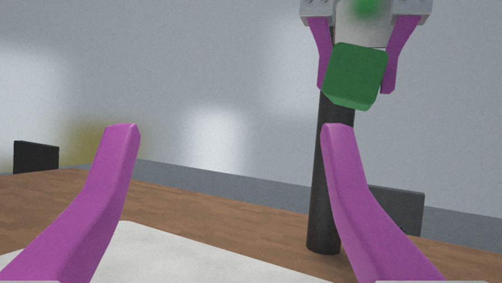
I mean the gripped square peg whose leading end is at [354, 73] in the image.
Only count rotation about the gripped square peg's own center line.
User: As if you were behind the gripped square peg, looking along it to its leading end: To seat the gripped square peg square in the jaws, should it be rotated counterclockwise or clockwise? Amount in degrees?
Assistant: 11.0 degrees clockwise
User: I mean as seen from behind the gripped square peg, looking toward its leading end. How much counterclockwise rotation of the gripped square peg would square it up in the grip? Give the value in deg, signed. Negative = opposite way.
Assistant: -11.0
